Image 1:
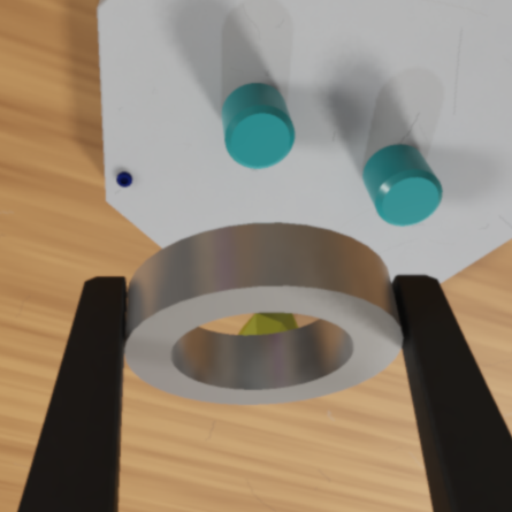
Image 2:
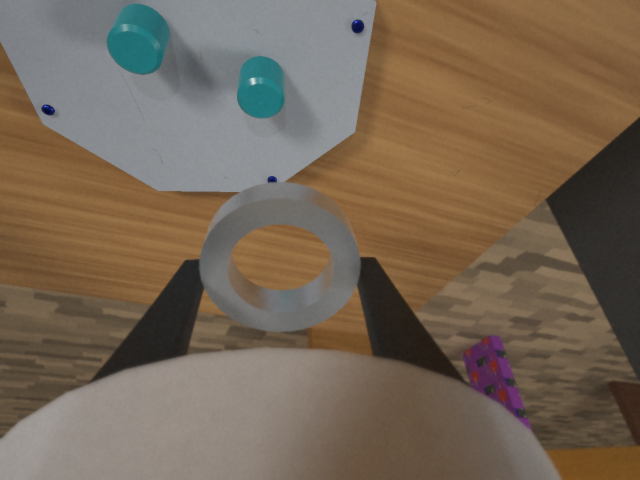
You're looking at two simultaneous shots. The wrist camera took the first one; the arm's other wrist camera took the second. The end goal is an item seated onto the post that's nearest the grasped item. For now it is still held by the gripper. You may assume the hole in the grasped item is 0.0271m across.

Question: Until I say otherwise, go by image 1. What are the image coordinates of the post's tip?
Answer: (260, 140)
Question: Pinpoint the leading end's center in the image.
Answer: (256, 296)
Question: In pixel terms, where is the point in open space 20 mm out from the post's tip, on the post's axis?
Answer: (270, 181)
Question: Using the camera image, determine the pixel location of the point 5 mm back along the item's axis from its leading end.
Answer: (259, 325)
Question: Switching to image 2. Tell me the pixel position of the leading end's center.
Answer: (281, 250)
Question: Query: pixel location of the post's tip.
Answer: (260, 101)
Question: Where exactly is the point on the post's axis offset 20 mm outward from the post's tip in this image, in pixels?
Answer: (258, 136)
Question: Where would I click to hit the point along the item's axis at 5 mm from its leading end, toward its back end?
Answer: (281, 260)
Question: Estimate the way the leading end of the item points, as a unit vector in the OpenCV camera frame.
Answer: [-0.07, -0.50, 0.86]
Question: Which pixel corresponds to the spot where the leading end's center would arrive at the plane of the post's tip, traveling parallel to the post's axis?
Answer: (282, 111)
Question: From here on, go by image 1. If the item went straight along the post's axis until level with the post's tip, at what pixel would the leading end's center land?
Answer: (229, 125)
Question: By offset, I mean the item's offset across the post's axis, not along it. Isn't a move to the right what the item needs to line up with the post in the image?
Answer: Yes
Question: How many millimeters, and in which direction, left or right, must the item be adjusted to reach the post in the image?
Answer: 6.5 mm, right
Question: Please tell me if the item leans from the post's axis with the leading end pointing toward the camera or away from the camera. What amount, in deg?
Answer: 21 degrees toward
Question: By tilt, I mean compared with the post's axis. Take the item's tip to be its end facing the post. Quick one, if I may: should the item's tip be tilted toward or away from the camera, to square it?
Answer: Away
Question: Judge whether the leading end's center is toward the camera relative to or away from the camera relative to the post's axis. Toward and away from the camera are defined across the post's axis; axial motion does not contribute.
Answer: Toward
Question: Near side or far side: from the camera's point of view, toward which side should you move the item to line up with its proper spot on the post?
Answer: Far side
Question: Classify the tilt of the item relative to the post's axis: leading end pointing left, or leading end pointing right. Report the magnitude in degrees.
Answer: 5 degrees right
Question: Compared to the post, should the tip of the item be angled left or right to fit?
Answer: Left.
